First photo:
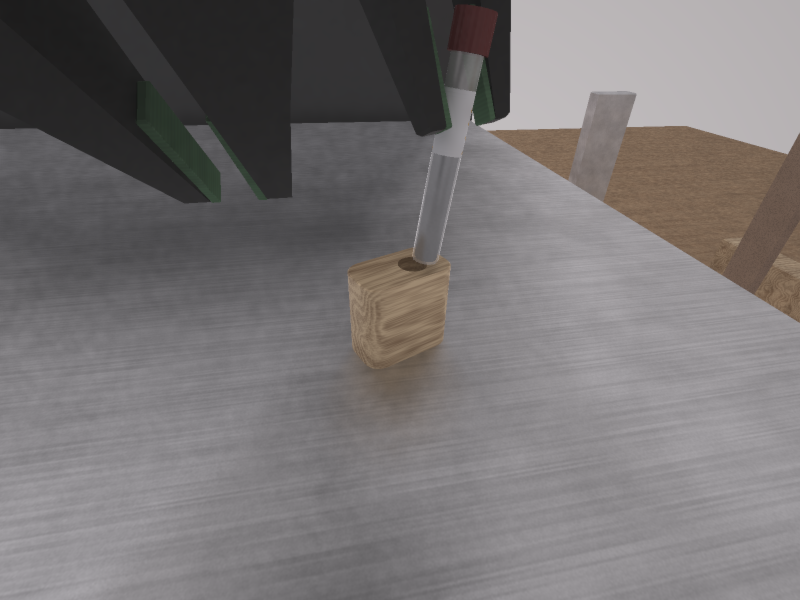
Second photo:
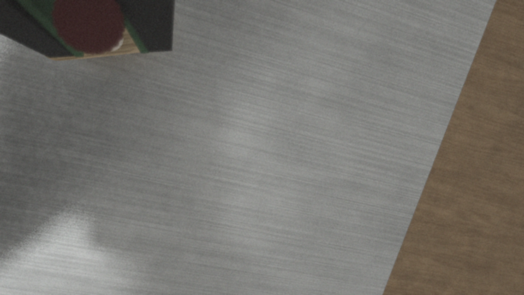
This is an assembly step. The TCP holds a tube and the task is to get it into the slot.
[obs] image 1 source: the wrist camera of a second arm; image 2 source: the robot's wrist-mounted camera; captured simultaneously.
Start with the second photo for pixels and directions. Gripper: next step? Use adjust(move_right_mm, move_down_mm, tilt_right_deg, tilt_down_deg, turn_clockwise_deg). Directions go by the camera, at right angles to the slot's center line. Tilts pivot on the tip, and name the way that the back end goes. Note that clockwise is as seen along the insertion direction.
adjust(-3.1, -4.2, -9, 1, 0)
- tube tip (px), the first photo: (424, 259)
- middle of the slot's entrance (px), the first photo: (412, 264)
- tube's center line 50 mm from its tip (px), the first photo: (452, 126)
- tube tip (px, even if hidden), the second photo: (109, 37)
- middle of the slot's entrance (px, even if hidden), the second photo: (102, 26)
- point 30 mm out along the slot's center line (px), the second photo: (79, 21)
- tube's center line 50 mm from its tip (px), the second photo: (100, 30)
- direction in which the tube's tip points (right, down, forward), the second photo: [-0.32, -0.22, 0.92]
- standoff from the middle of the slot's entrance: 3.4 mm
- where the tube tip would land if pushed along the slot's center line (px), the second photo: (111, 37)
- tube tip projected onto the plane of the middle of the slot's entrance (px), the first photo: (424, 267)
